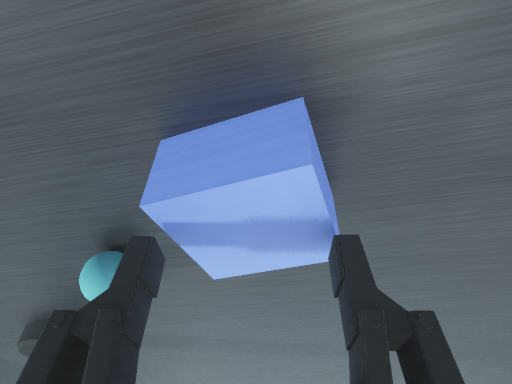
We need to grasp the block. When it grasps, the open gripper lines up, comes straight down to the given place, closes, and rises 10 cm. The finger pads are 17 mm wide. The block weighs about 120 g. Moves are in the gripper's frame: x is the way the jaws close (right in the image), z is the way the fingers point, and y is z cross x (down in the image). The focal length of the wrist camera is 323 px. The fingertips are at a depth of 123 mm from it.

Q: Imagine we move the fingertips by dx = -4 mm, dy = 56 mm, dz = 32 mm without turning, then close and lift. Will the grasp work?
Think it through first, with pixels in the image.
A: Open fingertips: [190, 250] and [302, 250]
Their height above the table: 10 mm
Way in: clear.
Between the pads: nothing. They close 8 mm to the side of it.
Answer: No.

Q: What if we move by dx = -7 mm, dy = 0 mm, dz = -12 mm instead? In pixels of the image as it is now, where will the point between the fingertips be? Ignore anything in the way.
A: [223, 277]

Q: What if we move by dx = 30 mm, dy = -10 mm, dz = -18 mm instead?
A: [332, 278]

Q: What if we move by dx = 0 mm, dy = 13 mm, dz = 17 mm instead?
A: [248, 229]
